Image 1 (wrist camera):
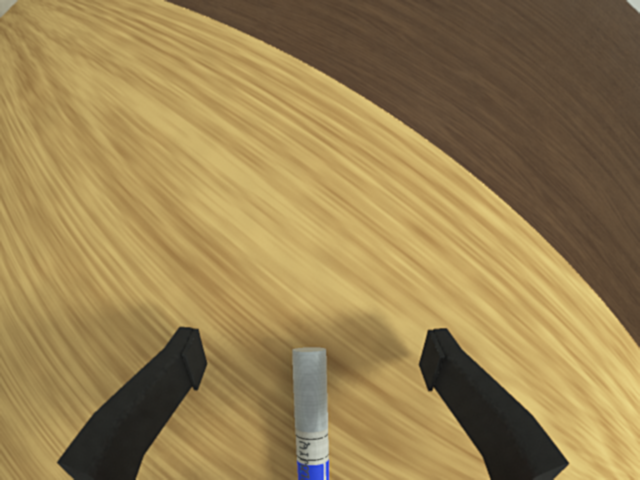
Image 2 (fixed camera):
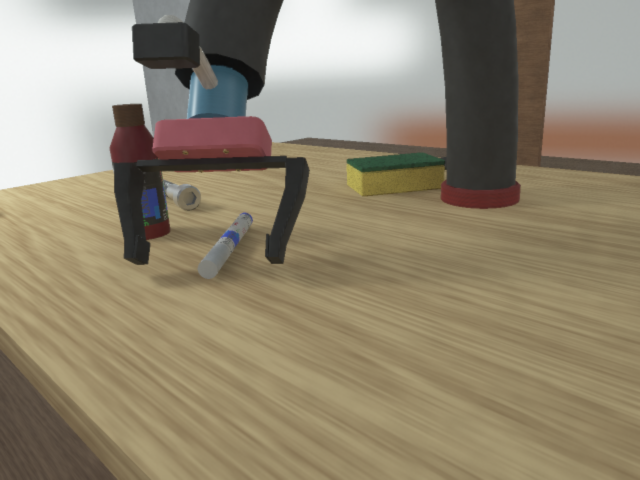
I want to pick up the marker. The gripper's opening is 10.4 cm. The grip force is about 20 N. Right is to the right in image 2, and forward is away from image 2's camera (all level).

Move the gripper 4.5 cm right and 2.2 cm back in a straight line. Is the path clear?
Yes
